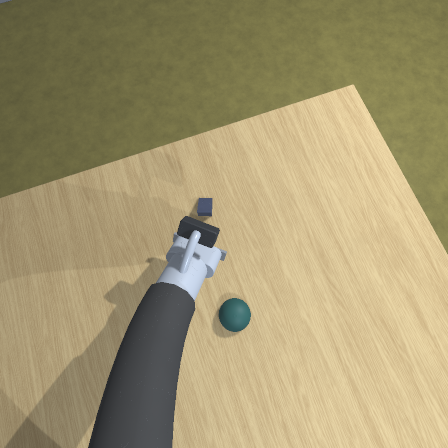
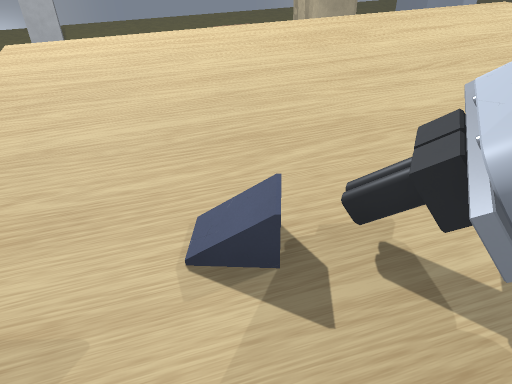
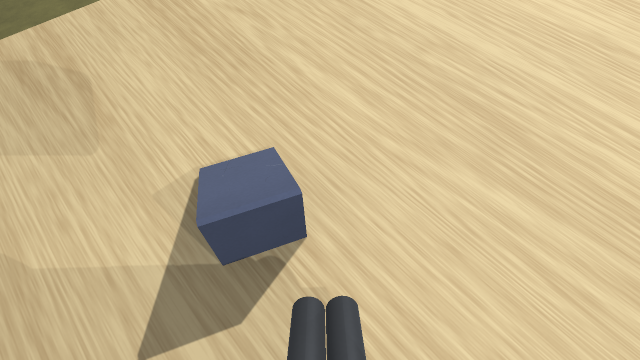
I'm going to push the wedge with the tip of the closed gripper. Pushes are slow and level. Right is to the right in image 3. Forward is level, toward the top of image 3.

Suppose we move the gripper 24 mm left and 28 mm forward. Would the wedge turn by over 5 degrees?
Yes
